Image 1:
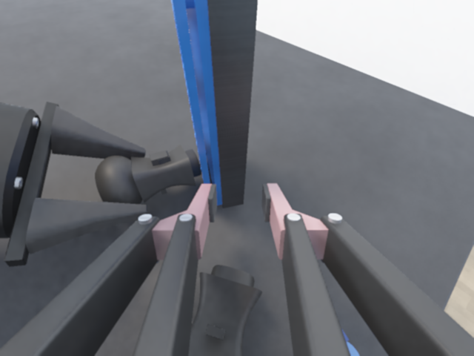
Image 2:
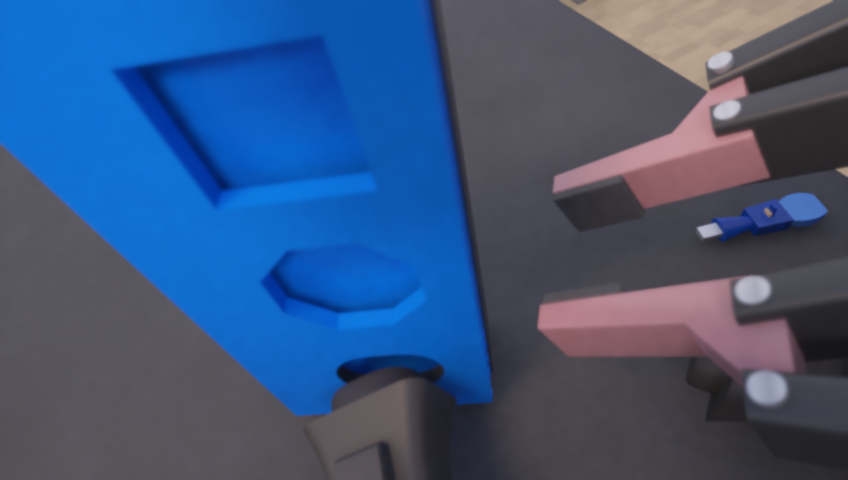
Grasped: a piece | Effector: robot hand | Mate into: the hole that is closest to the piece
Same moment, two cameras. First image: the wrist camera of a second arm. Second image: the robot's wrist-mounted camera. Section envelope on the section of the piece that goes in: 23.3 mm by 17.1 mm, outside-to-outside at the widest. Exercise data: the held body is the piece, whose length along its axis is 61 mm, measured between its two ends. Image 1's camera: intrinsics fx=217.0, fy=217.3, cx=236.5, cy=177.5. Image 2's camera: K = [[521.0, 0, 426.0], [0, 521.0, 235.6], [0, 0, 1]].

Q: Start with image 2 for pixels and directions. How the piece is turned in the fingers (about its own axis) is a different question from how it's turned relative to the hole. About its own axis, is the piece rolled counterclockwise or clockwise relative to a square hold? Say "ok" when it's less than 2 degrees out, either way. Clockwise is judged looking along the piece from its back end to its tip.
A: Counterclockwise

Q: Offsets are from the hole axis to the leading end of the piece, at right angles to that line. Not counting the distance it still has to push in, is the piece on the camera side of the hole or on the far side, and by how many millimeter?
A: On the far side, 4.0 mm.

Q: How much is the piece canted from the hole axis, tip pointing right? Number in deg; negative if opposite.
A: -11

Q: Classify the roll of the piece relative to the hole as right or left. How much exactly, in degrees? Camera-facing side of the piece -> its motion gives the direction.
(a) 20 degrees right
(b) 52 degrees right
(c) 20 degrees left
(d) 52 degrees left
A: c

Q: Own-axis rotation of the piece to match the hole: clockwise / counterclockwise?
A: Clockwise

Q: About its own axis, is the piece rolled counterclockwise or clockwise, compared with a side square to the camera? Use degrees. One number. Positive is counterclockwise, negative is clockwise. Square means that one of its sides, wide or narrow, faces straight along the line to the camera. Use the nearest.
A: 30

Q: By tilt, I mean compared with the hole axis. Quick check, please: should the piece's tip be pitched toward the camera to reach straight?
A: Yes
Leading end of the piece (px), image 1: (196, 161)
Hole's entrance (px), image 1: (199, 161)
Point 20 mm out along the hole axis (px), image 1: (170, 166)
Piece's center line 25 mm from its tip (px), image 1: (161, 172)
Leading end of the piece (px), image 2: (377, 388)
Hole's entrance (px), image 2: (390, 373)
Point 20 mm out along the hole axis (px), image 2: (387, 462)
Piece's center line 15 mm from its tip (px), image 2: (387, 452)
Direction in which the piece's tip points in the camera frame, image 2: [-0.20, -0.74, 0.64]
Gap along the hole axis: 2.3 mm
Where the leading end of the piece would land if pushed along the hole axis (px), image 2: (378, 379)
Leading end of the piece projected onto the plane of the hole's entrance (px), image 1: (199, 161)
